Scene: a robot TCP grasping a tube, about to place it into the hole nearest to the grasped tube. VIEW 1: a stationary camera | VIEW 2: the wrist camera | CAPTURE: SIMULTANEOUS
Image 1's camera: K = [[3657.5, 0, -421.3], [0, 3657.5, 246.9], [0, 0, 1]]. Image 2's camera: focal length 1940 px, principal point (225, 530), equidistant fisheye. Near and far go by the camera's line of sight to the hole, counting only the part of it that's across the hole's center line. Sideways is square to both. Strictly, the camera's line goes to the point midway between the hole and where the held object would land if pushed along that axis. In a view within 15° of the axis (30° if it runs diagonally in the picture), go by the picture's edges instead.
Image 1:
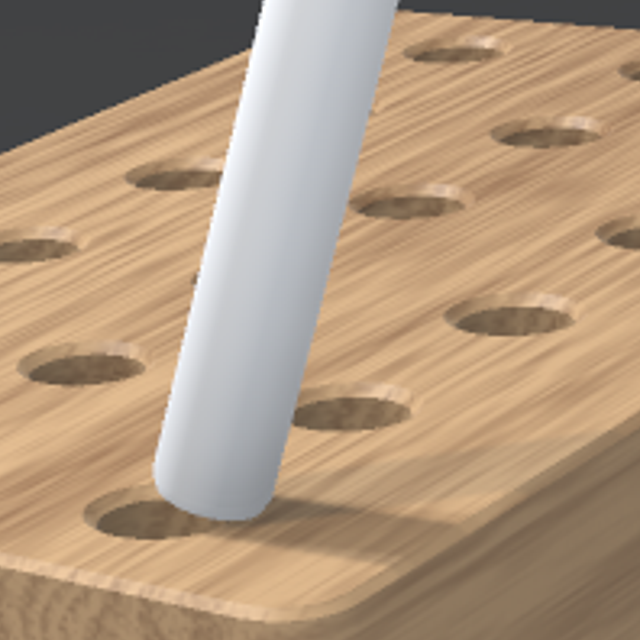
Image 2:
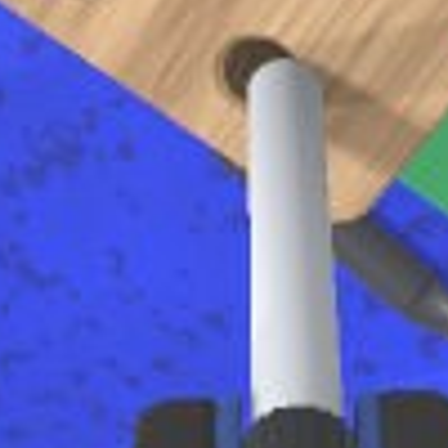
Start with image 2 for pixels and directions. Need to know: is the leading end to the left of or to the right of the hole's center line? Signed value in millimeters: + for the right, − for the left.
+3
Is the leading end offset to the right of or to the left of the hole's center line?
right
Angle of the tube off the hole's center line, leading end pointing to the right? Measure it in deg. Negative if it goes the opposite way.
-17
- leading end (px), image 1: (209, 493)
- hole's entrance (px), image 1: (161, 510)
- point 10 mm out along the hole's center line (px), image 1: (151, 374)
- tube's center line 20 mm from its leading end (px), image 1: (274, 231)
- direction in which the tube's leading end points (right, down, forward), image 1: [-0.15, 0.90, 0.40]
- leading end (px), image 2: (284, 86)
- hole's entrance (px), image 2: (259, 76)
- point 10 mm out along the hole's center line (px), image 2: (234, 114)
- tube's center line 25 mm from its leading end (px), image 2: (289, 212)
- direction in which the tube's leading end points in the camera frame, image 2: [0.00, -0.70, 0.71]
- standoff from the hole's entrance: 1 mm
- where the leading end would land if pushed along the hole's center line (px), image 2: (287, 82)
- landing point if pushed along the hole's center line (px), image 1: (210, 510)
